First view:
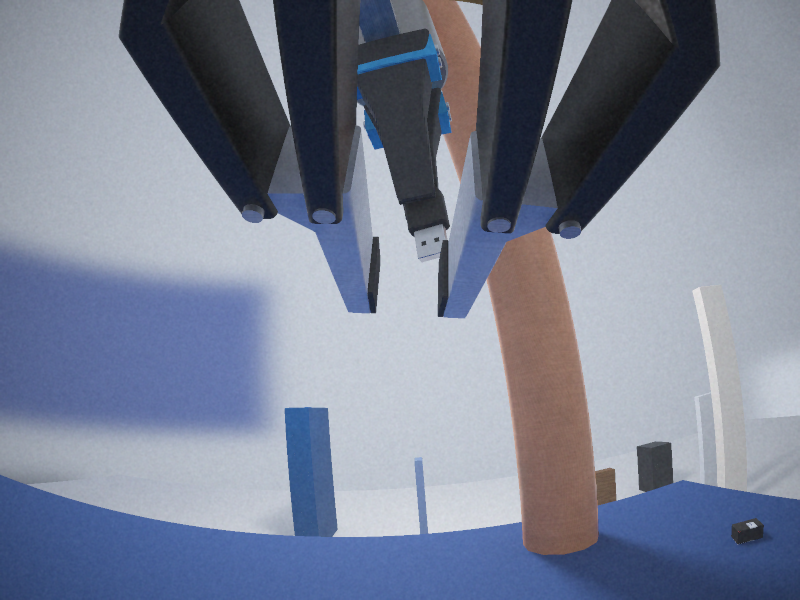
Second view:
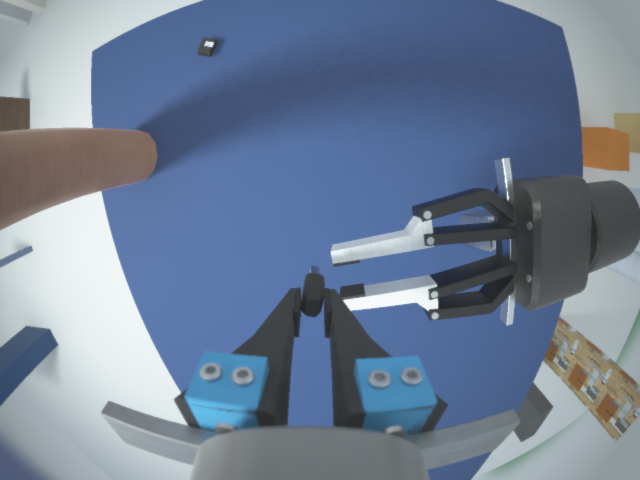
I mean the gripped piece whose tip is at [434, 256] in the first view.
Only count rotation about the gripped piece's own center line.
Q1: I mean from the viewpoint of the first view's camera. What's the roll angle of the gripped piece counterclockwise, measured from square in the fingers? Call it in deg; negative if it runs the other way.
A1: 9.4

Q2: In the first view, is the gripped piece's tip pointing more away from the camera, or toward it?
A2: toward

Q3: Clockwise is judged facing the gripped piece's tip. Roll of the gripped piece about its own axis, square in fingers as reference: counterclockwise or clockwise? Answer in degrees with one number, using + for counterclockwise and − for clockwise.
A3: 9.4

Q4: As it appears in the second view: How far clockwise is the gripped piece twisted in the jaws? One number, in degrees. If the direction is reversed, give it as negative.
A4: 9.4
